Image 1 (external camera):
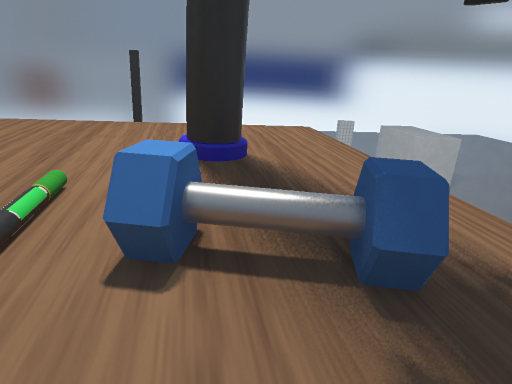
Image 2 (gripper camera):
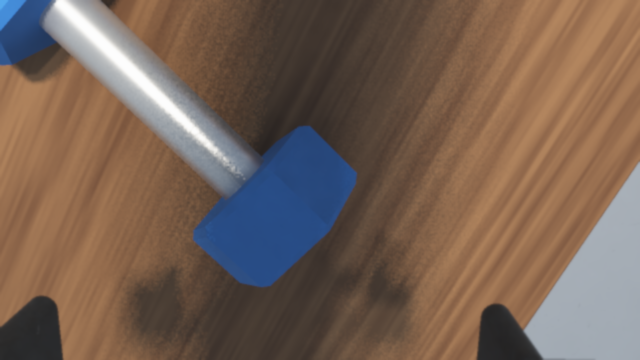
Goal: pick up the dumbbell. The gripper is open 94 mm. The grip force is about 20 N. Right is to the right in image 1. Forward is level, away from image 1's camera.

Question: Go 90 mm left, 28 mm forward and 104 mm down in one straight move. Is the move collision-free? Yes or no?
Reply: No
